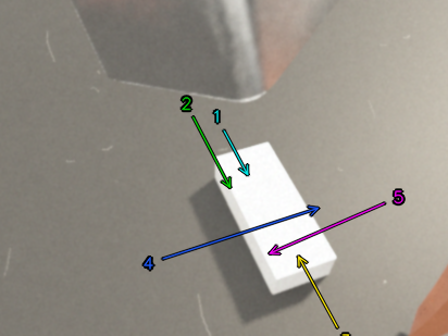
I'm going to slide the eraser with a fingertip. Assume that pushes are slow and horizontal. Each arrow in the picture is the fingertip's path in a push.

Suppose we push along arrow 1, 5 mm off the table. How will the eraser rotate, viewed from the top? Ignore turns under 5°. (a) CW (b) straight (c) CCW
b
